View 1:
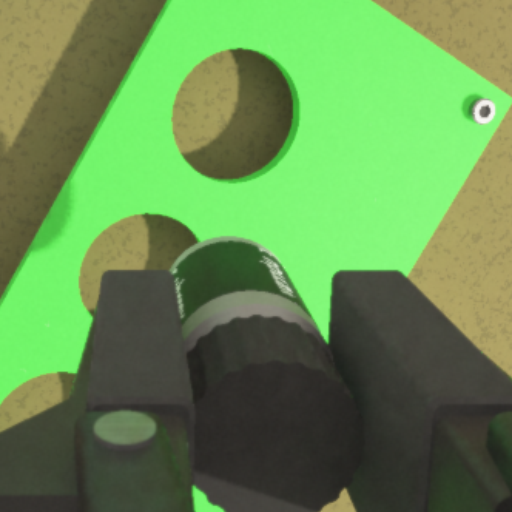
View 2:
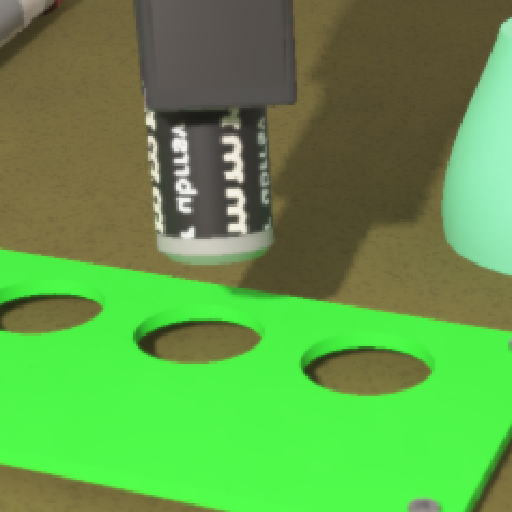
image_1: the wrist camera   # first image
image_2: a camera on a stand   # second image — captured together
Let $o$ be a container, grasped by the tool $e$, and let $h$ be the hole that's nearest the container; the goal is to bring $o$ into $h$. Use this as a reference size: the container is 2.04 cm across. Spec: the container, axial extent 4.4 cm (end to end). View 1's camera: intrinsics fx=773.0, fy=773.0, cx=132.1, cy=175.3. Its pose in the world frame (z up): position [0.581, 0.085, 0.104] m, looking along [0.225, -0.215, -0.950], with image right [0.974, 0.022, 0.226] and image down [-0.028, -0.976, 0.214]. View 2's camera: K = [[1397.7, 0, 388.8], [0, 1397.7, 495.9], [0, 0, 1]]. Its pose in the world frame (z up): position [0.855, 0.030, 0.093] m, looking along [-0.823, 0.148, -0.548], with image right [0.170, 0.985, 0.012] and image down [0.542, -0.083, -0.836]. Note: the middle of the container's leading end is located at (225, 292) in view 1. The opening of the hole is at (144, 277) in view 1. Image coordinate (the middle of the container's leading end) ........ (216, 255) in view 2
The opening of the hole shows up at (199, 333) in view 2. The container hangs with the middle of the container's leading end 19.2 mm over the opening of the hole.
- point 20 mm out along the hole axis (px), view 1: (175, 320)
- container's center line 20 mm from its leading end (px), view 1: (242, 346)
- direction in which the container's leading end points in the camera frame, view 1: [0.00, -0.22, 0.98]
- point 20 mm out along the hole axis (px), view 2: (192, 233)
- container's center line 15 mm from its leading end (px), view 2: (210, 168)
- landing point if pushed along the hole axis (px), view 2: (222, 352)
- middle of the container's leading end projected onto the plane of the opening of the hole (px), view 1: (189, 255)
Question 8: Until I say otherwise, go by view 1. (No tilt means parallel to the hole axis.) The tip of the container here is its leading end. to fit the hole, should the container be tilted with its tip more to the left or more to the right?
left
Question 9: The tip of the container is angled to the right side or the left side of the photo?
It is angled to the right side.
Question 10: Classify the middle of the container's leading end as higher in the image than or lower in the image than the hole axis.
higher
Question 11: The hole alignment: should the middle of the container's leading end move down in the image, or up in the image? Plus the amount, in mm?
down, 3.6 mm
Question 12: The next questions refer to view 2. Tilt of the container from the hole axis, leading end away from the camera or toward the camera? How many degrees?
toward, 13 deg
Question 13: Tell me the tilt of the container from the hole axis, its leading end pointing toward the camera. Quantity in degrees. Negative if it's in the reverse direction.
13
